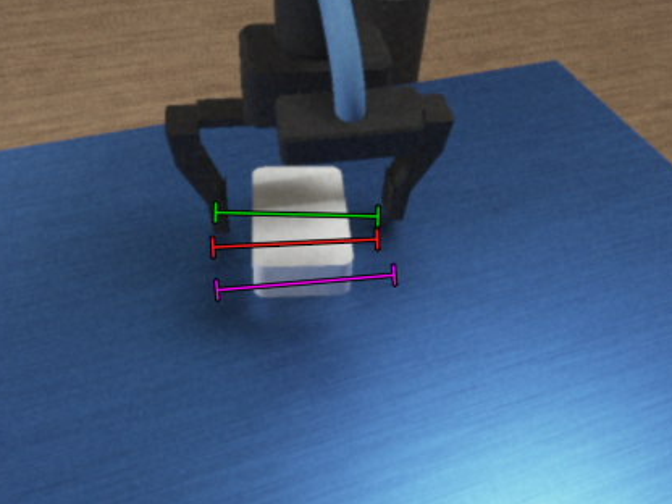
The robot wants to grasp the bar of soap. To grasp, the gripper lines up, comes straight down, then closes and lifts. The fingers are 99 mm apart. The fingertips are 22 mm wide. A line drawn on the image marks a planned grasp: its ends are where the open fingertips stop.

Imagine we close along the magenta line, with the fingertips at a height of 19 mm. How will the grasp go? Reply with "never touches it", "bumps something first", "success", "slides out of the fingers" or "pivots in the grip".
slides out of the fingers
